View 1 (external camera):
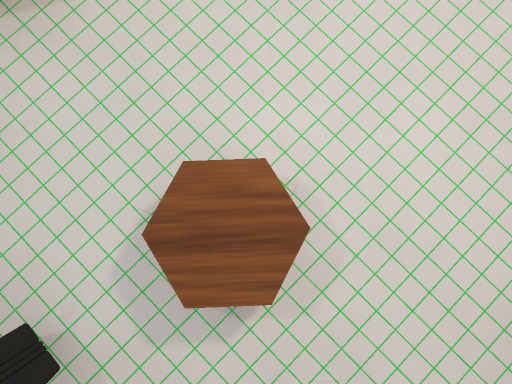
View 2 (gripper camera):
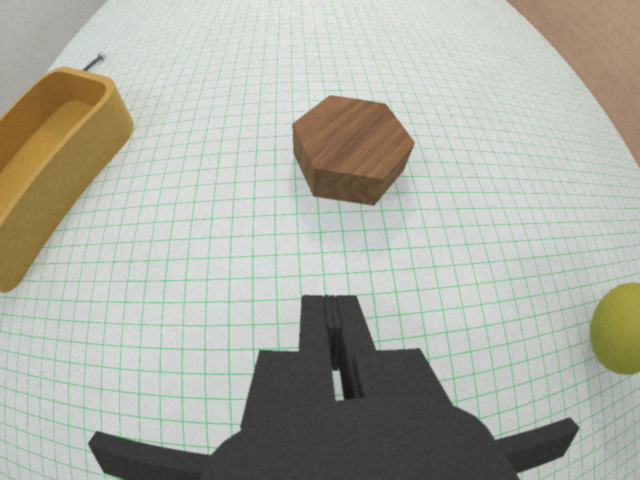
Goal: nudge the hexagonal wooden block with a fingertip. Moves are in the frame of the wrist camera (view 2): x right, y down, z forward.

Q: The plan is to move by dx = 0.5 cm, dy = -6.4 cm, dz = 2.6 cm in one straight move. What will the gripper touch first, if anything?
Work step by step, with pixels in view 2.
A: Path of the gripper's tip: (328, 314) to (336, 186)
Height above the table: 1.0 cm to 1.5 cm
After 6.2 cm, a finger hits the hexagonal wooden block at (358, 180).
Answer: The hexagonal wooden block
